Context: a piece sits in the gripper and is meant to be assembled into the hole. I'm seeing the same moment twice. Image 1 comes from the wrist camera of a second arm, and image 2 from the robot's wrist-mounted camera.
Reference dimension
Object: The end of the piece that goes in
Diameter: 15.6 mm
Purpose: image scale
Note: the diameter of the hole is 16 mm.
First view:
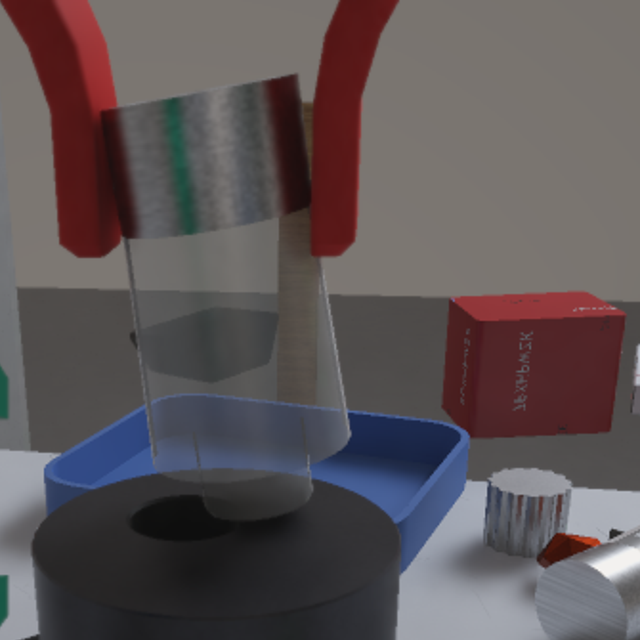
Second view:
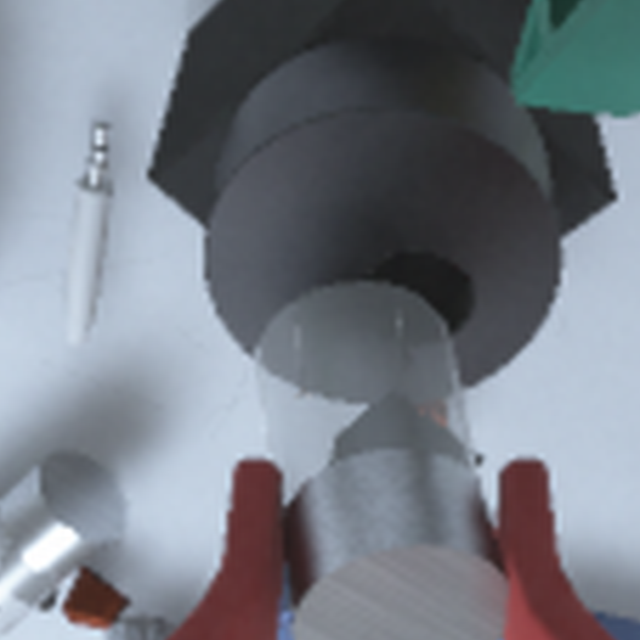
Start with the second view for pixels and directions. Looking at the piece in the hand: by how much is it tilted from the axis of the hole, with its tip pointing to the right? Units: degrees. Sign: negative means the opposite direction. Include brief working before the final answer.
Tip at (347,327)
50 mm back along its center line: (396,585)
If it were straight, that would be at (336,583)
The difference has a component of 60.9 px to the right
At about 8.6 px/mm, that's 60.9 / 8.6 = 7.1 mm
Its tail end leans asin(7.1 / 50) = 8° that way, so its tip points to the left
Answer: -8
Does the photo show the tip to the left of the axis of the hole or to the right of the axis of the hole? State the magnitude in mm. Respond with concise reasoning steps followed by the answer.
Tip at (347,327), hole at (416,300)
Gap along the axis ≈ 1.2 mm
Pushed straight in, it lands at (347,323)
Its miss has a component of 69.3 px to the left
Scale that way ≈ 6.91 px/mm
Offset = 69.3 / 6.91 = 10.0 mm
Answer: 10.0 mm left
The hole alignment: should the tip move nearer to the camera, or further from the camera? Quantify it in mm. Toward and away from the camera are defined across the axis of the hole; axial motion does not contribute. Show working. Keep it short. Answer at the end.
The second view: tip at (347,327), hole at (416,300)
The first view: tip at (258,500), hole at (185,517)
Let g be the gap along the axis, d the offset away from the second view's camera, and s the offset to the right in the second view
s ≈ -10.0 mm
In the second view it looks 3.7 mm out along the axis: 0.58 g + 0.82 d + 0.04 s = 3.7
In the first view it looks 2.0 mm out along the axis: 0.92 g + 0.38 d + 0.07 s = 2.0
Solving: g = 1.2 mm, d = 4.1 mm
Answer: 4.1 mm nearer
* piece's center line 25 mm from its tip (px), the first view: (233,330)
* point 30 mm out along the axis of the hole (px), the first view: (179,307)
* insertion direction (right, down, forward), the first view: [0.04, 0.91, 0.42]
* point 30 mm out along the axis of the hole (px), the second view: (420,437)
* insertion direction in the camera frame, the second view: [0.00, -0.67, 0.74]
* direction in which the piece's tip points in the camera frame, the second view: [-0.14, -0.68, 0.72]
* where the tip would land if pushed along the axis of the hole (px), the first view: (258,508)
